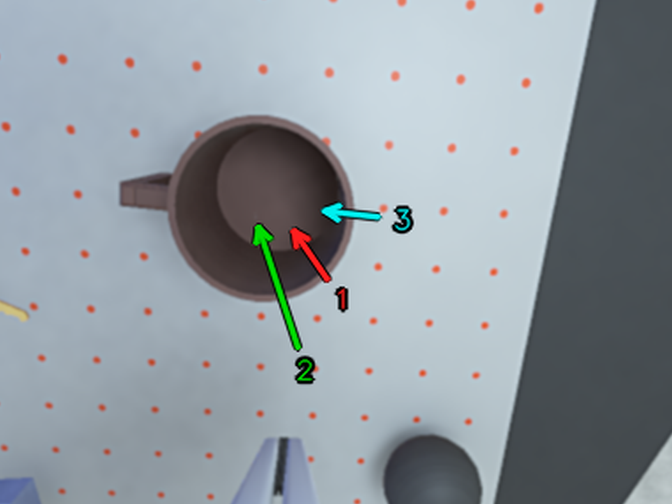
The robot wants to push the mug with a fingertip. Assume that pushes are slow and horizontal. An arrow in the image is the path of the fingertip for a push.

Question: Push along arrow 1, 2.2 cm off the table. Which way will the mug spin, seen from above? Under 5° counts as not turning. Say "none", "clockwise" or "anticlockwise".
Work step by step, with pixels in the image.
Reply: The push goes from [327, 279] to [294, 231].
In the image, it goes mostly up.
The center of mass is at [262, 197]. Projected to the push's height, it's at [266, 193].
The push's line passes through the center of mass.
Pushing up, through the center of mass, slides it with almost no turn.
Answer: none
